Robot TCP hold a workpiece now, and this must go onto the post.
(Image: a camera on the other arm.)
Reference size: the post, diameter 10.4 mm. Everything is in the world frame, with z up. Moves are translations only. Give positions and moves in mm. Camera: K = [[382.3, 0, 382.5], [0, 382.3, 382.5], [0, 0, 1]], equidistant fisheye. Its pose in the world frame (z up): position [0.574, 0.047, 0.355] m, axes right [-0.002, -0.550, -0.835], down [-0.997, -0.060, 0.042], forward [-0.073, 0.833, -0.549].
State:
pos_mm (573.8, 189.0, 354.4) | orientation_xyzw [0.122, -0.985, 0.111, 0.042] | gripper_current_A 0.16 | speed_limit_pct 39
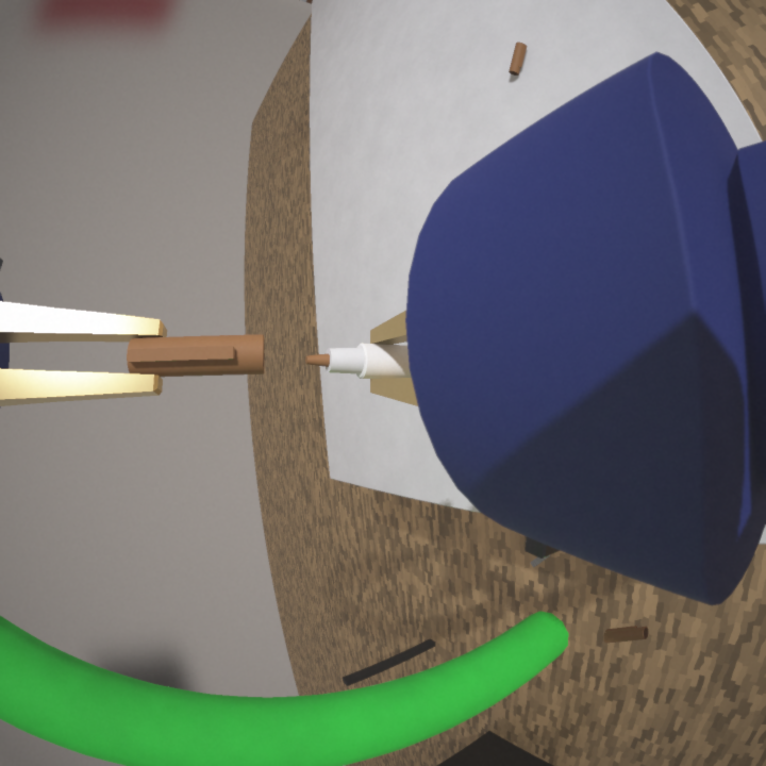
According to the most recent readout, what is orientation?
[0.122, -0.985, 0.111, 0.042]
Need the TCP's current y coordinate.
189.0
